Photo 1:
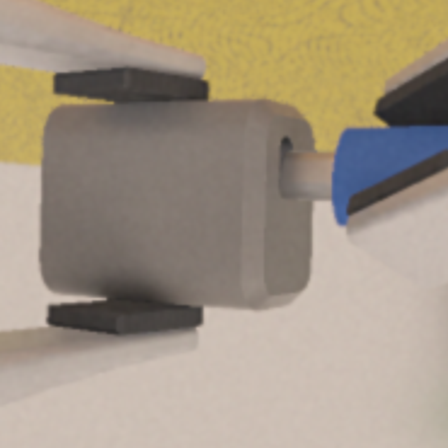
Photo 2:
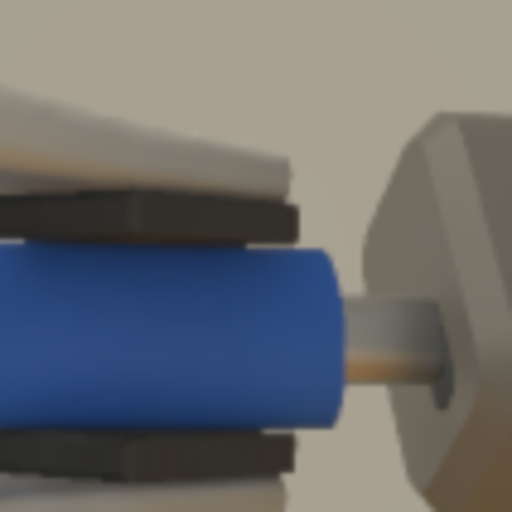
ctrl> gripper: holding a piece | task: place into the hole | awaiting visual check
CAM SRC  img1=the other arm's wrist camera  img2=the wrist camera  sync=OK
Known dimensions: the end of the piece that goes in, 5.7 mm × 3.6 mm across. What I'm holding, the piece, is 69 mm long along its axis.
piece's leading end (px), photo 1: (285, 175)
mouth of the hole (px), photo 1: (286, 161)
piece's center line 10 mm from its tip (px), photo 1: (368, 176)
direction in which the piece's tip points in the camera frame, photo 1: [-0.87, -0.02, 0.49]
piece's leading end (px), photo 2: (433, 340)
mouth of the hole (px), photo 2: (438, 365)
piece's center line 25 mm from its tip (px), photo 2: (42, 334)
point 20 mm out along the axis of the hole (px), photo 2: (127, 361)
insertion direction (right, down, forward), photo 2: [0.96, 0.03, 0.27]
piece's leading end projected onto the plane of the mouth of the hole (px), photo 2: (434, 340)
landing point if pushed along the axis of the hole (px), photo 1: (284, 175)
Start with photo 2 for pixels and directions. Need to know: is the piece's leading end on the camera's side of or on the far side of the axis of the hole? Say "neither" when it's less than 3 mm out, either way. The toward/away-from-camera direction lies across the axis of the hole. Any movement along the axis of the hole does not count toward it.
neither
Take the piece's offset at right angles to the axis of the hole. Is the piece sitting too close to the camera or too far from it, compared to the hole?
Too far
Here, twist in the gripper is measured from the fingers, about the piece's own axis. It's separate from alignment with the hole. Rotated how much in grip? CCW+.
+19.7°
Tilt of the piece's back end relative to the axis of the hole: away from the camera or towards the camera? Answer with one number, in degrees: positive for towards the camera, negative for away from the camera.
0.0
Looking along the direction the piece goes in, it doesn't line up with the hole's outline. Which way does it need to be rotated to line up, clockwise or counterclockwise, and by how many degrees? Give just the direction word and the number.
counterclockwise 16.0
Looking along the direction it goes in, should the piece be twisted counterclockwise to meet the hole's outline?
Yes.
